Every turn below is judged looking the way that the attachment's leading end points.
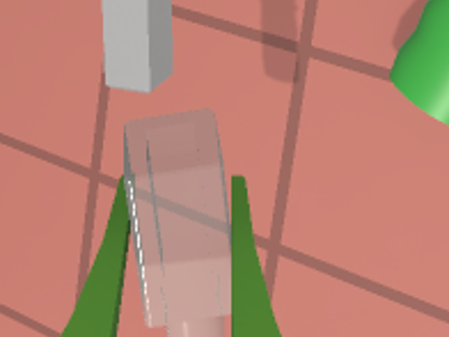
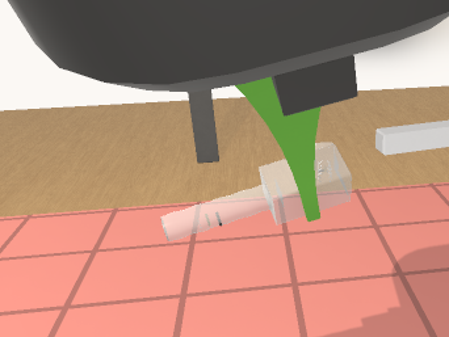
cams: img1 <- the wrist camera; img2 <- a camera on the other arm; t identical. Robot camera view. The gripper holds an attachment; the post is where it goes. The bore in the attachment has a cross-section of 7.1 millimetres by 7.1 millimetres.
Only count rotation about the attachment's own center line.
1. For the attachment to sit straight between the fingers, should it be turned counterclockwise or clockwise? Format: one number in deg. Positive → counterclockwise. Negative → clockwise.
+6

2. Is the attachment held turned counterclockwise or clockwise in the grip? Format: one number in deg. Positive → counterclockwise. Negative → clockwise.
-6
